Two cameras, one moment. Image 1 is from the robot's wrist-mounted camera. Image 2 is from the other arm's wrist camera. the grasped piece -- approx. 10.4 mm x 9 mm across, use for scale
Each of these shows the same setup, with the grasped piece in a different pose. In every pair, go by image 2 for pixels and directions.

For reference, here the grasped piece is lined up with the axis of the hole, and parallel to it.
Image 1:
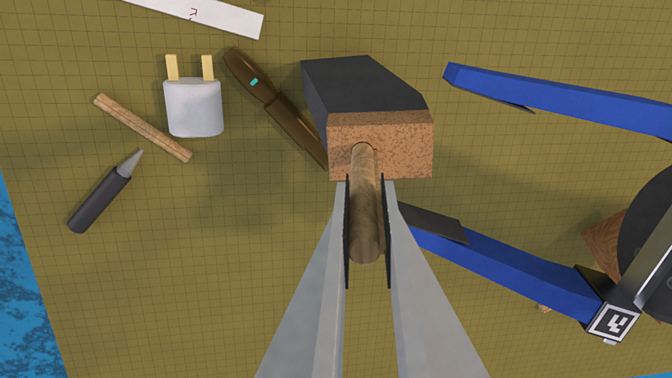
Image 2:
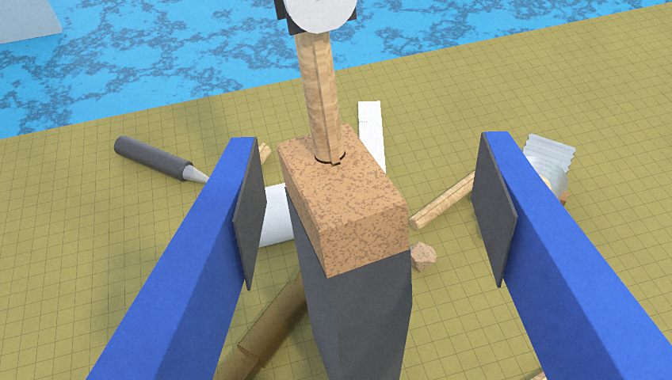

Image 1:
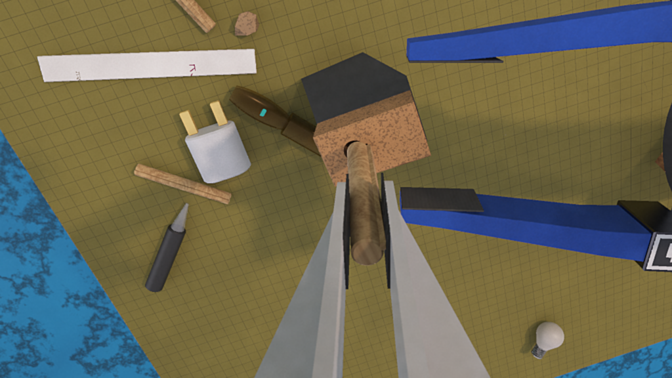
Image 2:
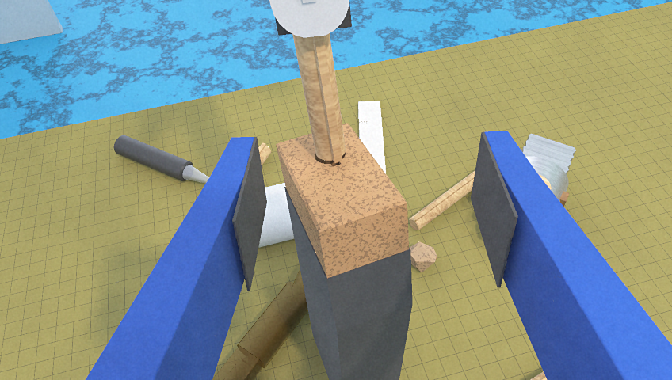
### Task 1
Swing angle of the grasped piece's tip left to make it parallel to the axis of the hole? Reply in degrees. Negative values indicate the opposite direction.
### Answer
1
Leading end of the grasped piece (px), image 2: (331, 152)
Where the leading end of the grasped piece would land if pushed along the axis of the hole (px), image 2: (331, 157)
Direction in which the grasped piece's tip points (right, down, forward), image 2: [0.12, 0.72, 0.69]

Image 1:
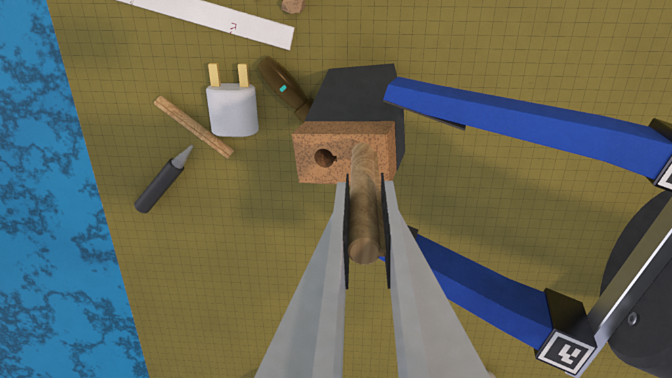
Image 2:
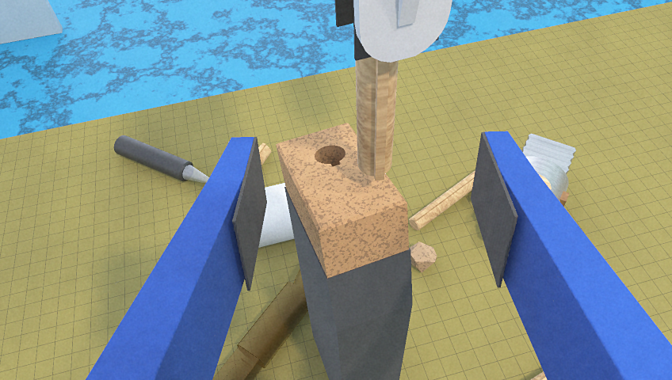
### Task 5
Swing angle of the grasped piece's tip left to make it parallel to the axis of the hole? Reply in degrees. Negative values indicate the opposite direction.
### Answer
-3
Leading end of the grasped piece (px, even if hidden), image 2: (374, 164)
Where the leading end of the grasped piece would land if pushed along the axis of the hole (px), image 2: (376, 186)
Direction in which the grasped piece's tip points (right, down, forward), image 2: [0.05, 0.59, 0.81]
